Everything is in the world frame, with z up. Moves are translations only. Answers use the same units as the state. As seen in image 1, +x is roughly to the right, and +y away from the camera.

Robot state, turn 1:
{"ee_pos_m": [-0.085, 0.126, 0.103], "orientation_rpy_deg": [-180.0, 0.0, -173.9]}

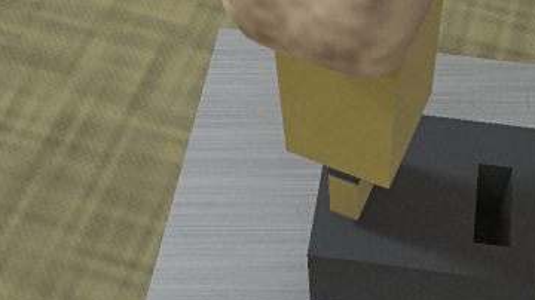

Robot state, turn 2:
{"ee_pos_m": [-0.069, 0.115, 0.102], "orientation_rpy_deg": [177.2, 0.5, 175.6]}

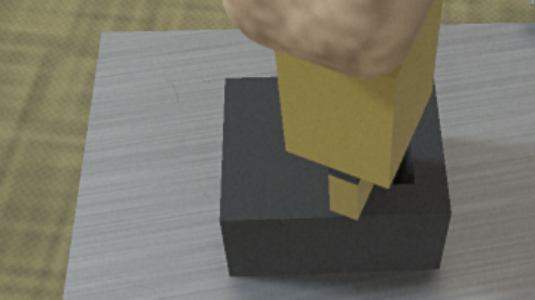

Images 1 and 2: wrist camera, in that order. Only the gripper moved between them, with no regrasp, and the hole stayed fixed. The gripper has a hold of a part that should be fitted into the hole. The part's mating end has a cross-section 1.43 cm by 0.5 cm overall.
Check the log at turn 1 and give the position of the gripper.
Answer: [-0.085, 0.126, 0.103]
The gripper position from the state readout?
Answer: [-0.069, 0.115, 0.102]
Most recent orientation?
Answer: [177.2, 0.5, 175.6]
